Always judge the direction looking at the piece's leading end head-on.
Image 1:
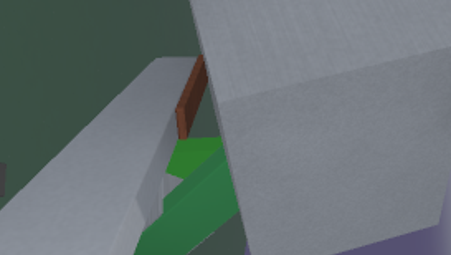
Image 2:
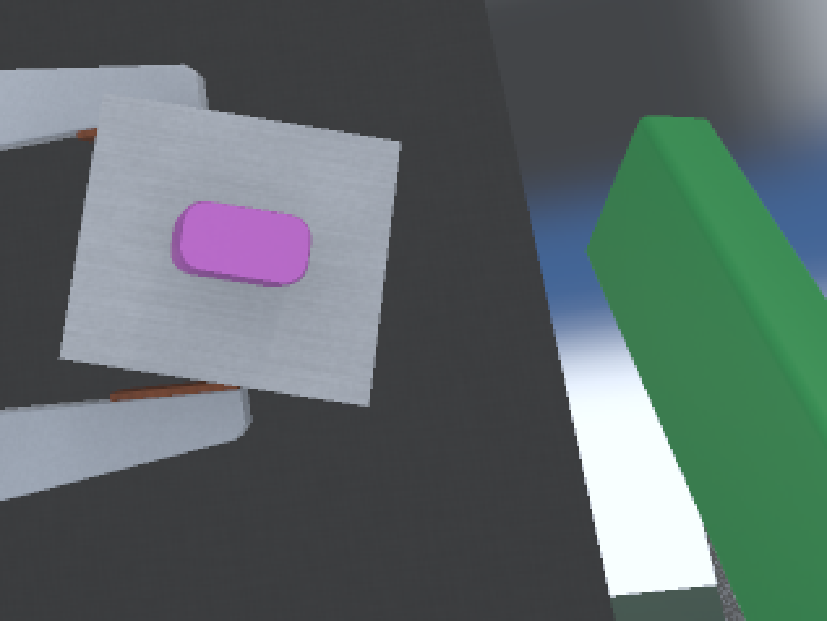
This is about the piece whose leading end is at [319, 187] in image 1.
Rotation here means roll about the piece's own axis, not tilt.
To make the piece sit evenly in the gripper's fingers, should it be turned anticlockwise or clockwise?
anticlockwise
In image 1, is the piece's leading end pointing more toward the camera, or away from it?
away
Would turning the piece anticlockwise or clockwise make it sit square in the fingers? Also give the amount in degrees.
anticlockwise, 16°
